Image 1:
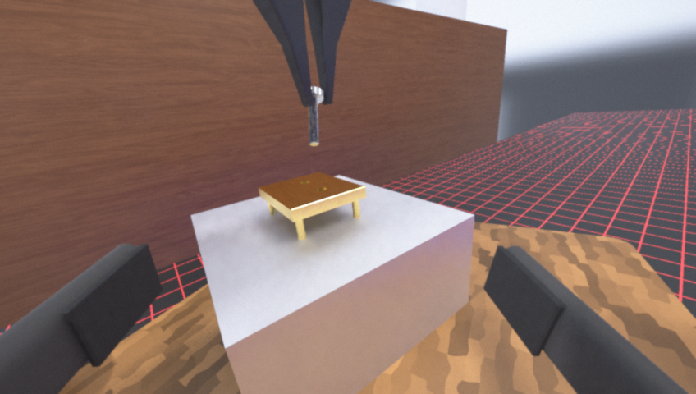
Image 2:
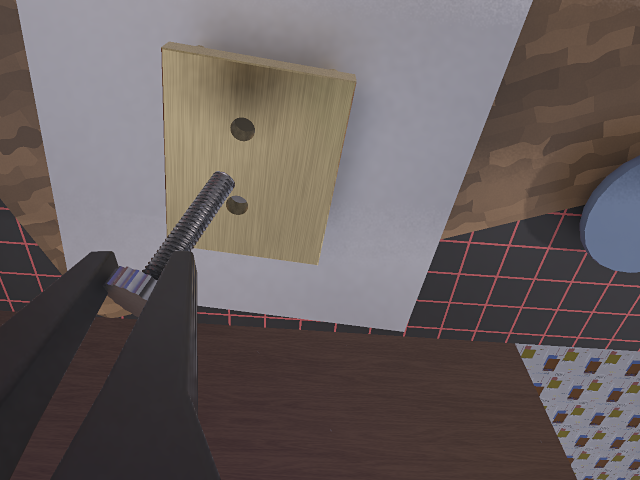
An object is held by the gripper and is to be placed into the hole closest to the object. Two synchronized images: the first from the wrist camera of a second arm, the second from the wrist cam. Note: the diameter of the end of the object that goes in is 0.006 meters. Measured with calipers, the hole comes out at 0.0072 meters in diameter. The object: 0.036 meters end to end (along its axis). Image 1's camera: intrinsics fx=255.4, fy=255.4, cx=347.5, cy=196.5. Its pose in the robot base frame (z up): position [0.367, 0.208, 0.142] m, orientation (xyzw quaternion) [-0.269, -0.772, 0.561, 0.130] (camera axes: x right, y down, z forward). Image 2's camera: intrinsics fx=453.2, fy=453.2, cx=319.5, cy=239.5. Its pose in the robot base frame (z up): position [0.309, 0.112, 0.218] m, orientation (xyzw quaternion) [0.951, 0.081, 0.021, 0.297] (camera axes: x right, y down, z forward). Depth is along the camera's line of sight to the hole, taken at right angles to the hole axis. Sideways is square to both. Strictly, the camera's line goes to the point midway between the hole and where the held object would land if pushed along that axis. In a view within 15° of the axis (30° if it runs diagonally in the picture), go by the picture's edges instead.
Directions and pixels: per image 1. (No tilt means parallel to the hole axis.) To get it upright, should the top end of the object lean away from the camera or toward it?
toward
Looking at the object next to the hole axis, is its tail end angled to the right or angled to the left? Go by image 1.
Right
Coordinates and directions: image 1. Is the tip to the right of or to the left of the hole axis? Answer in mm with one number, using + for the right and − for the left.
-0.6
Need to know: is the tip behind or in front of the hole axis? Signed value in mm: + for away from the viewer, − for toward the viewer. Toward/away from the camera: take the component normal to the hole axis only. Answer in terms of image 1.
+0.7
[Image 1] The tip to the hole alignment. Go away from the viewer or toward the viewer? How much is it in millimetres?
Toward, 0.7 mm
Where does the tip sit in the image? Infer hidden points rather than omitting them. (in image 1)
(314, 144)
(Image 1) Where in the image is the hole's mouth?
(321, 189)
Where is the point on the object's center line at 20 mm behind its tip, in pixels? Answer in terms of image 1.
(313, 115)
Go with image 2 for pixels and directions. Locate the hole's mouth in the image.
(242, 129)
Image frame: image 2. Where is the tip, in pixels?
(224, 179)
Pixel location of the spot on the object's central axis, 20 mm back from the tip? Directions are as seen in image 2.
(179, 244)
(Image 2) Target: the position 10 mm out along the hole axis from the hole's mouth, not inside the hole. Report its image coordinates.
(237, 143)
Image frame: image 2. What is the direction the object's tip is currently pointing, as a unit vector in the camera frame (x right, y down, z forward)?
[0.37, -0.76, 0.53]
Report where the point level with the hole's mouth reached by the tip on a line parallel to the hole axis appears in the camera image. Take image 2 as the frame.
(243, 132)
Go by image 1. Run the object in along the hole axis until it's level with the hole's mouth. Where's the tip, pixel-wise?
(320, 189)
